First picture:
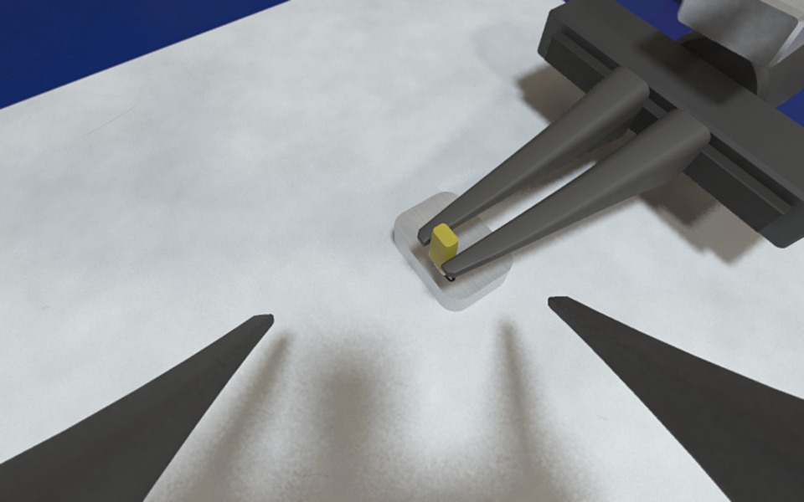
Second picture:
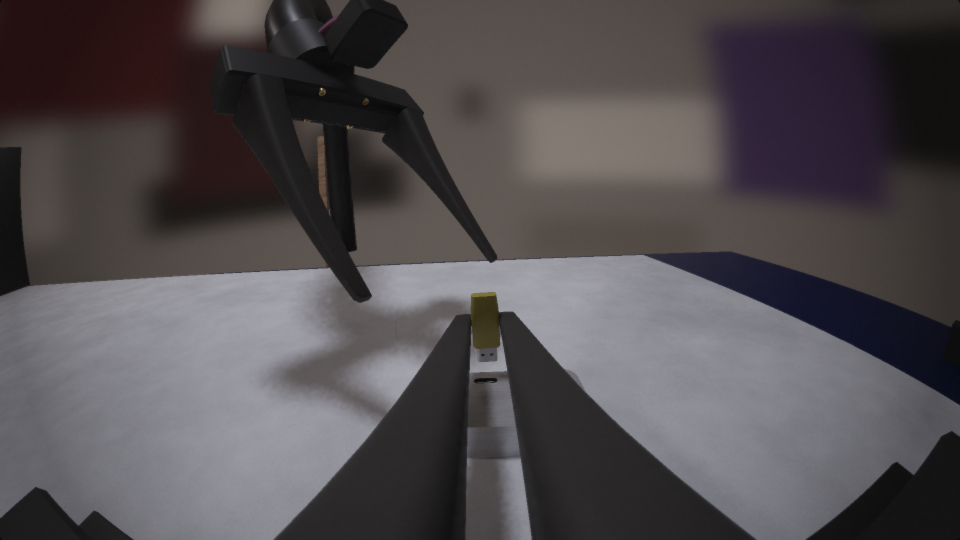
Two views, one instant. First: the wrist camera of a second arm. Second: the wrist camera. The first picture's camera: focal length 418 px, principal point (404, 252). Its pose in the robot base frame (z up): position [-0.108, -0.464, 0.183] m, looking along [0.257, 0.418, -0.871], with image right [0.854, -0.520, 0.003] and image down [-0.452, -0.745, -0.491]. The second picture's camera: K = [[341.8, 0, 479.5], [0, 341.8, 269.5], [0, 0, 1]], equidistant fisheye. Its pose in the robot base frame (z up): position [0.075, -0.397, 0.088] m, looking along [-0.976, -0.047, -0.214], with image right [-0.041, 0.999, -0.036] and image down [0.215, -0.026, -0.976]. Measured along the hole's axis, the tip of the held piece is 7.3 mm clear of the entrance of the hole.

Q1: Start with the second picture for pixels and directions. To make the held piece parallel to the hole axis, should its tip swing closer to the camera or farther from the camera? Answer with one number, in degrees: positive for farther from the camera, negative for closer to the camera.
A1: 1.4
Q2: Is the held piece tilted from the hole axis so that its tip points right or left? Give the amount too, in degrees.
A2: right, 1.5°
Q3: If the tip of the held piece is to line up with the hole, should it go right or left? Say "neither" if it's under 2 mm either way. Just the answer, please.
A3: neither
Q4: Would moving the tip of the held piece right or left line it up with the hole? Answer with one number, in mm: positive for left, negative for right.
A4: 1.1
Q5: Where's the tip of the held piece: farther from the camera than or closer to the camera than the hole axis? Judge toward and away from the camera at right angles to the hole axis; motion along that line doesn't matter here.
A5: farther
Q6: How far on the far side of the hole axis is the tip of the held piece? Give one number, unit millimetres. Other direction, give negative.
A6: 3.8
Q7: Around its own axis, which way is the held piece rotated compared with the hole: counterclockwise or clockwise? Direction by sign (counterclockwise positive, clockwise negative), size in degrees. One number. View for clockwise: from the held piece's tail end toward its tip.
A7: 0.0
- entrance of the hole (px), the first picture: (447, 272)
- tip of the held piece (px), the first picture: (440, 267)
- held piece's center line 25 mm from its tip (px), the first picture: (444, 239)
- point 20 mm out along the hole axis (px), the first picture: (451, 250)
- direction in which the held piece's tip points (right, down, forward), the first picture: [0.00, 0.46, 0.89]
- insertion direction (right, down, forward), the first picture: [0.00, 0.49, 0.87]
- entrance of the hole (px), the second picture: (485, 380)
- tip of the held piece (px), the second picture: (487, 360)
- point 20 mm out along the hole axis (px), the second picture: (484, 336)
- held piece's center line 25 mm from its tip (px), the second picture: (484, 303)
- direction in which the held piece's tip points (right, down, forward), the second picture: [0.06, 0.98, 0.19]
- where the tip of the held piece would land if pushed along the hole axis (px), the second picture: (488, 375)
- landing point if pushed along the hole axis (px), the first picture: (438, 275)
